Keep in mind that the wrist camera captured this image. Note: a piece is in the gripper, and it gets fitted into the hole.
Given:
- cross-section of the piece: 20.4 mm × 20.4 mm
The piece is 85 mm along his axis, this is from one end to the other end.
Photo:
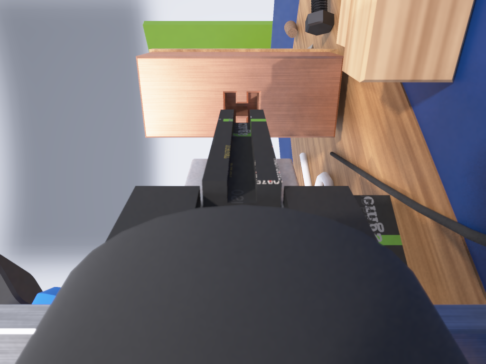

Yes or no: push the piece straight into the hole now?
Yes. It's lined up and straight, so guide it straight in.
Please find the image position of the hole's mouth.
(241, 110)
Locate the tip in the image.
(241, 130)
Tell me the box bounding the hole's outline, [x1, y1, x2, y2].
[224, 92, 259, 126]
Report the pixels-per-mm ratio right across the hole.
1.6
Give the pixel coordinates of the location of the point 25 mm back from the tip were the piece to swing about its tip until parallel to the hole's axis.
(241, 146)
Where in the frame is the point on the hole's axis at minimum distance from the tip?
(242, 130)
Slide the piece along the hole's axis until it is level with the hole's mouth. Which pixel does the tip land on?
(241, 110)
